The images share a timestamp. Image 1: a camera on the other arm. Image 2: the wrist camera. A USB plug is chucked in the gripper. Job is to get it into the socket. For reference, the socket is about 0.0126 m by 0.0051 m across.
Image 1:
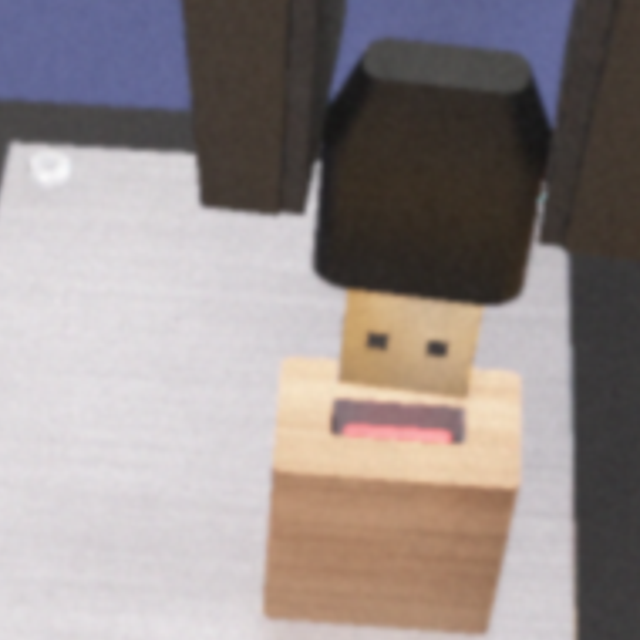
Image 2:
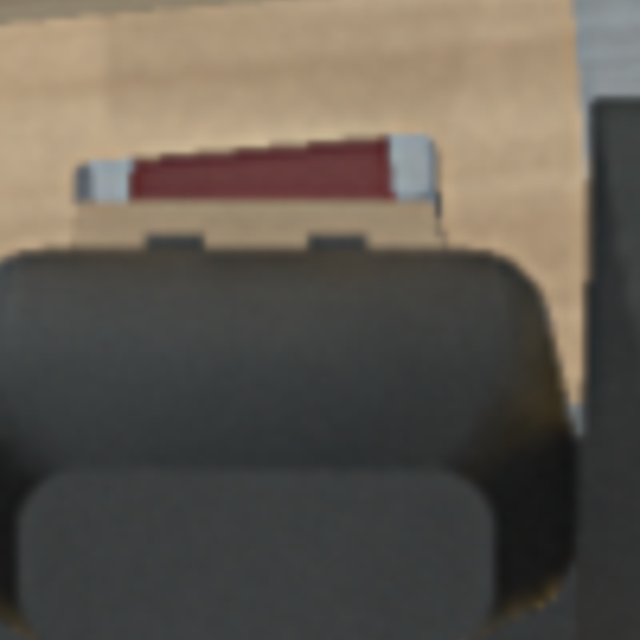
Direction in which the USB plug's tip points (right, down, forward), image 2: [0.00, -0.30, 0.95]
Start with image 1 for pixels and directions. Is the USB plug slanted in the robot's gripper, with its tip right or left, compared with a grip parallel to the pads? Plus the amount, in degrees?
0°
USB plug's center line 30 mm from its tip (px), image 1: (443, 88)
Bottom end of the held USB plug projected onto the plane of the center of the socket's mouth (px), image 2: (256, 223)
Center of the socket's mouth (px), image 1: (398, 420)
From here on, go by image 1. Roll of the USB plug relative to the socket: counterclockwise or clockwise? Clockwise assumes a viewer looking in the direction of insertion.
Clockwise
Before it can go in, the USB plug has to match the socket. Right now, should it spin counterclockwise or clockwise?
counterclockwise
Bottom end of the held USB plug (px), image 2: (256, 264)
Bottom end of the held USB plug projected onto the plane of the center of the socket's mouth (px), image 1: (397, 421)
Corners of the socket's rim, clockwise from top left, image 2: (70, 162), (435, 131), (446, 274), (85, 306)
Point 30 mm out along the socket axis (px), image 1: (436, 148)
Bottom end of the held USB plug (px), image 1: (403, 376)
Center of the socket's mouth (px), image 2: (259, 219)
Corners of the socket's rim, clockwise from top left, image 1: (332, 396), (467, 406), (466, 445), (329, 435)
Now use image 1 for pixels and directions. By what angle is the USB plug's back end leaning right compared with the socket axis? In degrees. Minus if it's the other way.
0
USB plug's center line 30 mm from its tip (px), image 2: (255, 539)
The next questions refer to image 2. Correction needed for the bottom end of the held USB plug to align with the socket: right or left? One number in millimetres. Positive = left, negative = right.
-0.1
